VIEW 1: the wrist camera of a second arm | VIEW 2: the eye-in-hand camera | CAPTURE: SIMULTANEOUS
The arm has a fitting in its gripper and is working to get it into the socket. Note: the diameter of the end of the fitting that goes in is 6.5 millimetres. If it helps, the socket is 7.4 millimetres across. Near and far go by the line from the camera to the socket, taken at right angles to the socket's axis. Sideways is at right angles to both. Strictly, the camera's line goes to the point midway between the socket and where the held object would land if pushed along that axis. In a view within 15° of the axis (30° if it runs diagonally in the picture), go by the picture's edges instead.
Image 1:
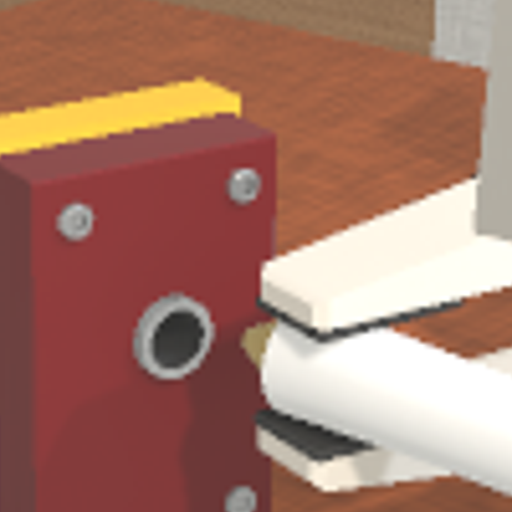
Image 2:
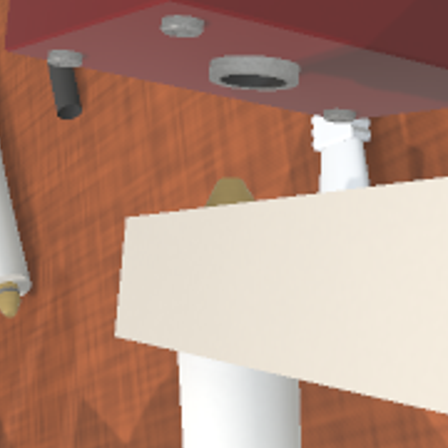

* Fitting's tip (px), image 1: (251, 338)
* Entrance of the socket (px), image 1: (177, 339)
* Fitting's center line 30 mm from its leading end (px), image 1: (450, 413)
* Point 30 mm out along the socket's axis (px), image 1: (321, 428)
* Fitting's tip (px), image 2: (229, 181)
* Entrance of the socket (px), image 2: (252, 81)
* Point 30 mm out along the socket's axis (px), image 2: (229, 342)
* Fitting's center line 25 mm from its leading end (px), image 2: (239, 408)
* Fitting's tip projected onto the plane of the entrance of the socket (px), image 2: (239, 72)
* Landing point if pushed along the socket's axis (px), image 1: (195, 305)

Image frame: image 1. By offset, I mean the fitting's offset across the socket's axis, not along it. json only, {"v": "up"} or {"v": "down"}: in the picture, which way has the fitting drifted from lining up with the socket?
{"v": "up"}

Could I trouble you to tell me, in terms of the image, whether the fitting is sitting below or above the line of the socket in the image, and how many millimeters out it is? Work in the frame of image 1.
Above, 4.6 mm

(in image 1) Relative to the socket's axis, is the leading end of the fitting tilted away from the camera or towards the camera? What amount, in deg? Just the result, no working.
Towards, 10°

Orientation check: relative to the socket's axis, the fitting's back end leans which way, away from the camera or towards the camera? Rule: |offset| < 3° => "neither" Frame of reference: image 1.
Away

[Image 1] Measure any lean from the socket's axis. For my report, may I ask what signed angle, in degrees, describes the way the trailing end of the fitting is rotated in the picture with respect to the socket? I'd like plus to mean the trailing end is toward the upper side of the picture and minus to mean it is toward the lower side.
+8°

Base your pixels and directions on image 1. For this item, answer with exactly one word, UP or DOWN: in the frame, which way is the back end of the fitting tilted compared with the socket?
UP

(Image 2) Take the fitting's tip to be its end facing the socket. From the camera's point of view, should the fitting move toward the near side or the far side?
Toward the far side.
